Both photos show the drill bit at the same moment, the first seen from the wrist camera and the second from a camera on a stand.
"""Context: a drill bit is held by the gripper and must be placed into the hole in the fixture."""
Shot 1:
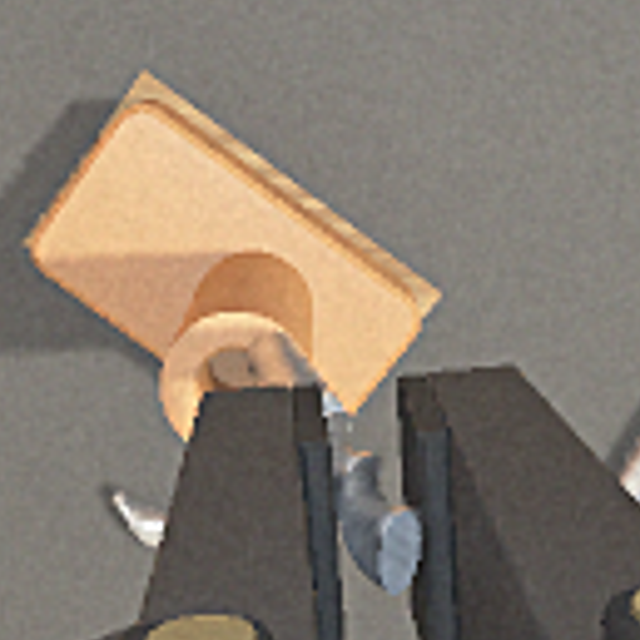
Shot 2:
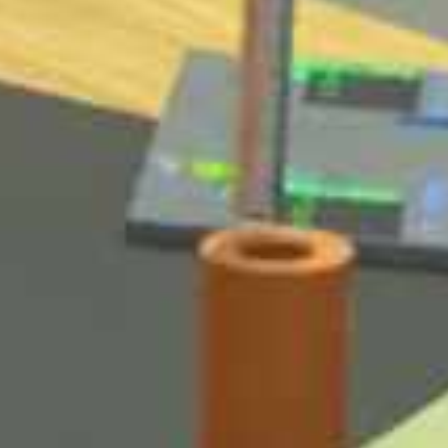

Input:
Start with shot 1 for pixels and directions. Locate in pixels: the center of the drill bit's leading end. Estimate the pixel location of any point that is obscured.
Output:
[272, 357]
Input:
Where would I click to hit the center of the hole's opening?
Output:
[235, 386]
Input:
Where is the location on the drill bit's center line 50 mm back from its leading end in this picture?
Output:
[354, 483]
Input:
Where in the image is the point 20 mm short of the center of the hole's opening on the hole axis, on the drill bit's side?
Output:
[225, 432]
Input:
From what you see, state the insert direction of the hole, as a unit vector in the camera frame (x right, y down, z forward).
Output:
[0.11, -0.26, 0.96]
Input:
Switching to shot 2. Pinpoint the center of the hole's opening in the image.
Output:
[276, 248]
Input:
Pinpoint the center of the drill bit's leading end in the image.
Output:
[256, 215]
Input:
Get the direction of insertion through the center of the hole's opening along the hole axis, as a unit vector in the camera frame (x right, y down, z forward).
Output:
[-0.01, 0.93, 0.36]
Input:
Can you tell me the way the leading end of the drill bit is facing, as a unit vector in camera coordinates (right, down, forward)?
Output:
[-0.05, 0.97, 0.22]
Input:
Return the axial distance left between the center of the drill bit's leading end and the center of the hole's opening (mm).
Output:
2.1 mm
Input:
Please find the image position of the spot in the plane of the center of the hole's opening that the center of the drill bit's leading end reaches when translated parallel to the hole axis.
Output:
[255, 233]
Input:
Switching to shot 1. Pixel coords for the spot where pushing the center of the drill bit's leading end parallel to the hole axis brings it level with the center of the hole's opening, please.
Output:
[273, 353]
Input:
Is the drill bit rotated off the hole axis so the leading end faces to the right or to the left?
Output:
left
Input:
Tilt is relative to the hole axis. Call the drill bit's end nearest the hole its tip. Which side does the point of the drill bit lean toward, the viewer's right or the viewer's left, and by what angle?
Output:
The viewer's left, 9°
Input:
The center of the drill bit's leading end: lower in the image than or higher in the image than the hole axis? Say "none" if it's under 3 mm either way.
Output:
higher
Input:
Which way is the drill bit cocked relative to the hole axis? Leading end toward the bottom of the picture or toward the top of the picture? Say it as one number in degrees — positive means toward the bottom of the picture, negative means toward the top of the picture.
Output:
1
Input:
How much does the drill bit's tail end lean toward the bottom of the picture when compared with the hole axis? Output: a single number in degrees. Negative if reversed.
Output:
-1
